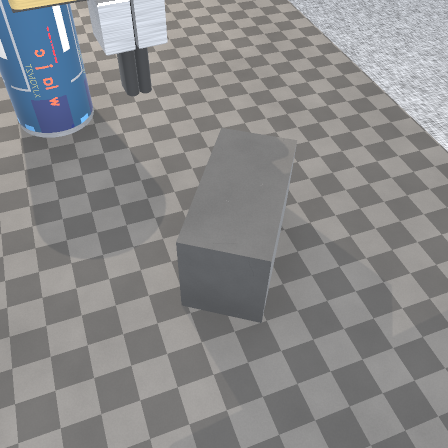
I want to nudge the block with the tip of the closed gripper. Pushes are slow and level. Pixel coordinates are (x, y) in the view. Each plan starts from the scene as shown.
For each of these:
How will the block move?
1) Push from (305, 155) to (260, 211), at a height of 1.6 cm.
It slides along with almost no turn.
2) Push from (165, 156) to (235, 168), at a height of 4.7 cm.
It slides, and turns clockwise by about 20° (seen from above).
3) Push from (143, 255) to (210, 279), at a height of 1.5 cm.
It slides, and turns counterclockwise by about 30° (seen from above).
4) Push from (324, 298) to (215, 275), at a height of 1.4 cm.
It slides, and turns clockwise by about 45° (seen from above).
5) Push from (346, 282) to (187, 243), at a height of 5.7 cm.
It slides, and turns clockwise by about 45° (seen from above).
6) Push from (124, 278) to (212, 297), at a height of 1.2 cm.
It slides, and turns counterclockwise by about 30° (seen from above).
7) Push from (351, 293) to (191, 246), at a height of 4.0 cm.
It slides, and turns clockwise by about 45° (seen from above).
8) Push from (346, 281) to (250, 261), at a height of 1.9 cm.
It slides, and turns clockwise by about 30° (seen from above).
